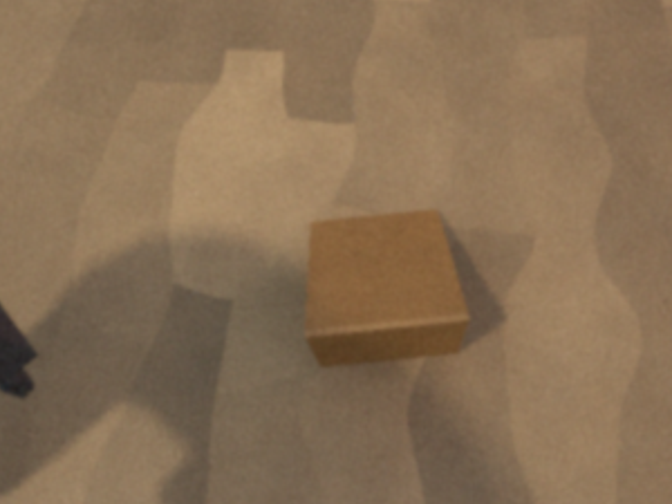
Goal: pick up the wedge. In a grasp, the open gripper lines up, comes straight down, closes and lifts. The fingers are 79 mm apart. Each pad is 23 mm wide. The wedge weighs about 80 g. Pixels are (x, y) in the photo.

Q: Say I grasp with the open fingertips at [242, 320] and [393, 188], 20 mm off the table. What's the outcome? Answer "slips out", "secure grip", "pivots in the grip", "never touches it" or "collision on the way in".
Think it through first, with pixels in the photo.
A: Way in: clear.
The fingers overlap it by 12 mm from their tips.
They meet a corner or a slope.
That's too steep for friction to hold.
Answer: slips out
